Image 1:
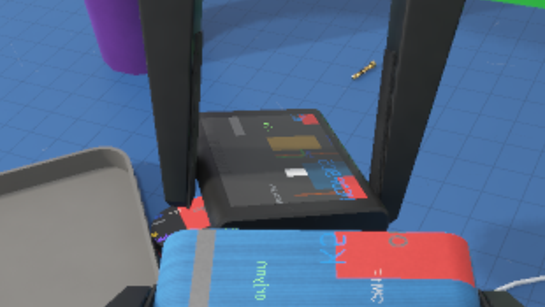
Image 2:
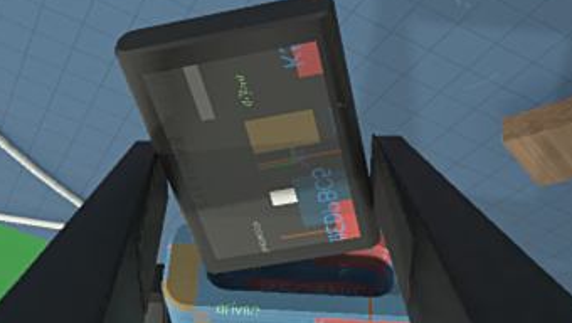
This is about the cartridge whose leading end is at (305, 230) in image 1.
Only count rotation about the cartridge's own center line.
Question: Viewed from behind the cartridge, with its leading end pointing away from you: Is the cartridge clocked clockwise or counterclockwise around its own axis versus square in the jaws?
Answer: Clockwise
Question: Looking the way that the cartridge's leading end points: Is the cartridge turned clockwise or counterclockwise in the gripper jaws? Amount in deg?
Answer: Clockwise, 2°
